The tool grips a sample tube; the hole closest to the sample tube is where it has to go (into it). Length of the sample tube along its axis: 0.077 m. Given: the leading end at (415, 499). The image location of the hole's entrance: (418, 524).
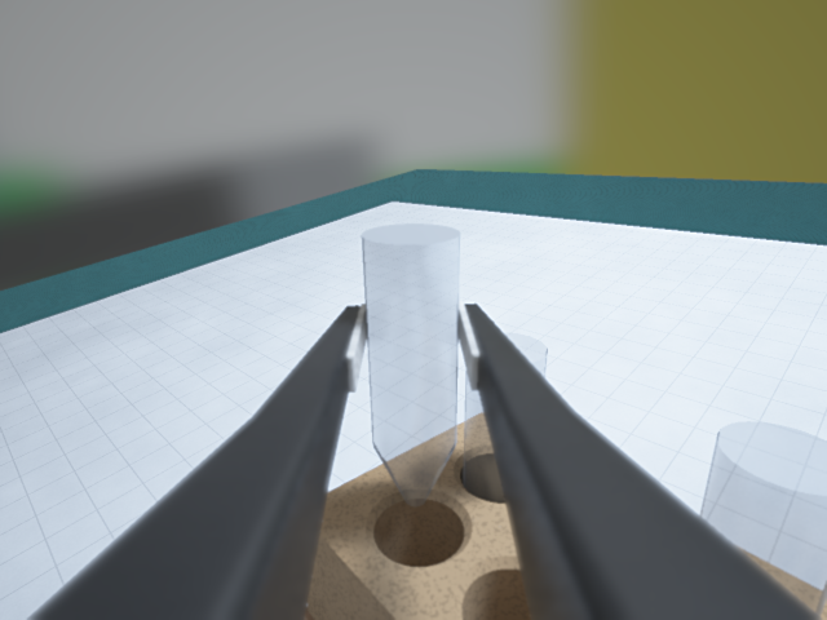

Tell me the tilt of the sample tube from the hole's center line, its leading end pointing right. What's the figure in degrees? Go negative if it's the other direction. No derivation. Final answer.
0
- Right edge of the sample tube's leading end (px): (425, 499)
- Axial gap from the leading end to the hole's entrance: 1.4 mm
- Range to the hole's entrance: 14.7 cm
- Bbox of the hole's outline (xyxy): [373, 493, 464, 561]
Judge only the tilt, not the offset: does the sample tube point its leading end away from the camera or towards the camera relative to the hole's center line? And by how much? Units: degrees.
Away, 1°
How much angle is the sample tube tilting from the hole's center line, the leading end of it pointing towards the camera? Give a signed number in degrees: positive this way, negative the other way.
-1
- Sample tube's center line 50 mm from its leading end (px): (412, 339)
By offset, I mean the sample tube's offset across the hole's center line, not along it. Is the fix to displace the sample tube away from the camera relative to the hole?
No
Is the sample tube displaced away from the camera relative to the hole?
Yes
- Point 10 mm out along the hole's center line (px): (418, 493)
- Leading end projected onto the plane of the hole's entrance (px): (415, 503)
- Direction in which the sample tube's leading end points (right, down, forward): [0.02, 0.93, 0.36]
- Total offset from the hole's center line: 8.1 mm
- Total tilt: 1°
